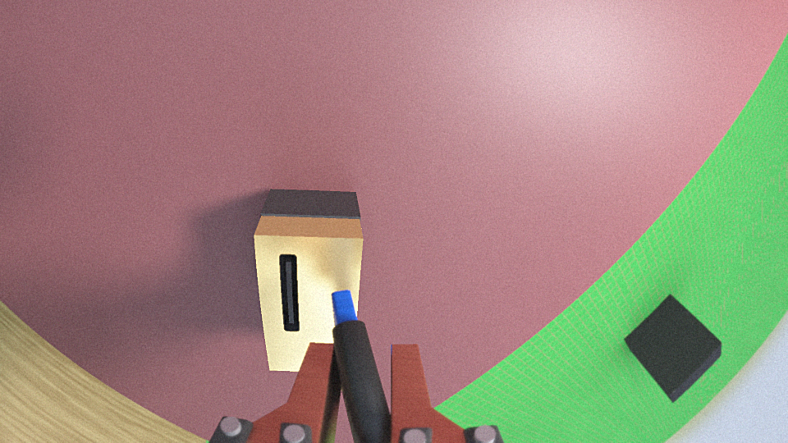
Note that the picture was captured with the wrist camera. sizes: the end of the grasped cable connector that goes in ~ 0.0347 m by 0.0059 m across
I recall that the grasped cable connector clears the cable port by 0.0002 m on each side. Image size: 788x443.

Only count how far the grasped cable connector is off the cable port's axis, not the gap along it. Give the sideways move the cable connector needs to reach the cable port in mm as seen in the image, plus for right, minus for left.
-18.3 mm
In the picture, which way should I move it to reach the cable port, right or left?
left
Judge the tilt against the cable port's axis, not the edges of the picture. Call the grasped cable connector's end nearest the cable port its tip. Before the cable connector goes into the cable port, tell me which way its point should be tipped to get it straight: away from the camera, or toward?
Away
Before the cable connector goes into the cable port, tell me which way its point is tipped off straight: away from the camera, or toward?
Toward
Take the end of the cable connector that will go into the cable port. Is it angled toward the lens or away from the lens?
Toward the lens
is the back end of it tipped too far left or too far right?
right
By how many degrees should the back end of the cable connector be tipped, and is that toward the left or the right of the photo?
9°, toward the left.
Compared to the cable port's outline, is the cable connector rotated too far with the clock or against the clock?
against
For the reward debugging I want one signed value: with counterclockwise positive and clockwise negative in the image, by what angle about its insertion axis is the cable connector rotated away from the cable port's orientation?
6°
